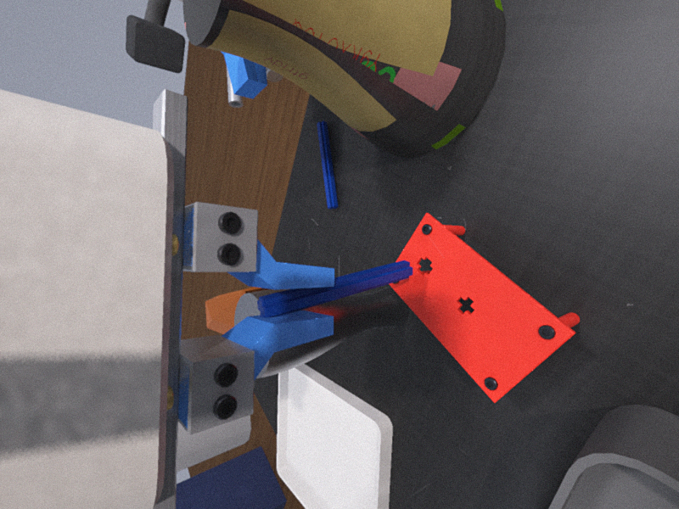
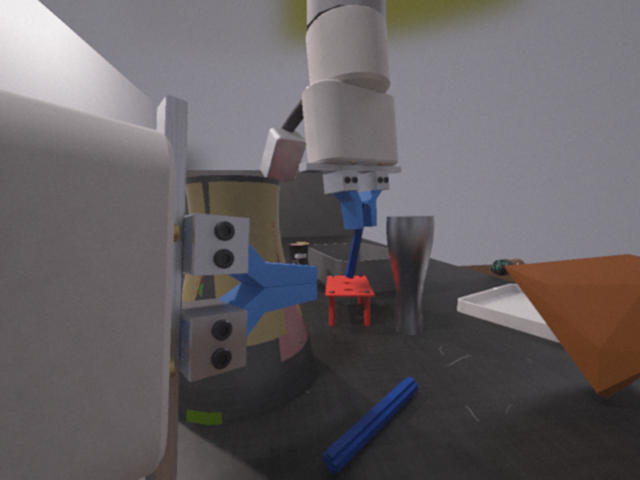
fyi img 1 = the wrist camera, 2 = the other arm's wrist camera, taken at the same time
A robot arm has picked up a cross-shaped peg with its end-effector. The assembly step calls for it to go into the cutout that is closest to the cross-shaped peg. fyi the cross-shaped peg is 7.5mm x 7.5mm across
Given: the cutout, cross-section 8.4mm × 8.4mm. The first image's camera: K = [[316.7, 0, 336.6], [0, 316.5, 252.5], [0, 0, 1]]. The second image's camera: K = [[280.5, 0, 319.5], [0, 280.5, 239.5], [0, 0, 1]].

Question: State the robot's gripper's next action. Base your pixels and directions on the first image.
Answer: Tilt the cross-shaped peg's back end 8° toward the top of the picture and 8° to the near side, pivoting on its tip. Roll it 26° clockwise, as seen from its back end. Move the cross-shaped peg 0.5 mm toward the top of the picture and 1.4 mm to the near side. Then guide it straight in.
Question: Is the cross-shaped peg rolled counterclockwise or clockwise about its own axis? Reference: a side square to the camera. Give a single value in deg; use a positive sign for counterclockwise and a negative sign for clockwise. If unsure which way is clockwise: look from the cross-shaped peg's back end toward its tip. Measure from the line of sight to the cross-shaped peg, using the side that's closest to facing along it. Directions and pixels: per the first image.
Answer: -27
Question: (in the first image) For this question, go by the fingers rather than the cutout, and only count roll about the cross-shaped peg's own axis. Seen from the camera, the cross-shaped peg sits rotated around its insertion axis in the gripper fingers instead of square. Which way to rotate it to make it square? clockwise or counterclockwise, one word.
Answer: counterclockwise
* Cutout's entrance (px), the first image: (424, 266)
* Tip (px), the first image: (407, 268)
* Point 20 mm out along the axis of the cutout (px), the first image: (396, 268)
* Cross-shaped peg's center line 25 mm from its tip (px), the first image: (363, 280)
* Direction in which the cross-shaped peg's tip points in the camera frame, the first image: [0.83, -0.17, 0.53]
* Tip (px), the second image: (349, 277)
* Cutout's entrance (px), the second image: (348, 289)
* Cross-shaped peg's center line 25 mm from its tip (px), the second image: (354, 251)
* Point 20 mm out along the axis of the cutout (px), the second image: (347, 268)
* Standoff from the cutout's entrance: 11.2 mm
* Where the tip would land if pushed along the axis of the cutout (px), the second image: (349, 290)
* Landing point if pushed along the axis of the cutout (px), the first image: (422, 267)
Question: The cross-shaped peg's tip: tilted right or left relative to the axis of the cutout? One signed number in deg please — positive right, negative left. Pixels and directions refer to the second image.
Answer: -11
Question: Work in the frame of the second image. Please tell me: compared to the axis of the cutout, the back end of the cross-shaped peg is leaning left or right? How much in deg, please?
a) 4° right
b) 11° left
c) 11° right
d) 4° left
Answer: c
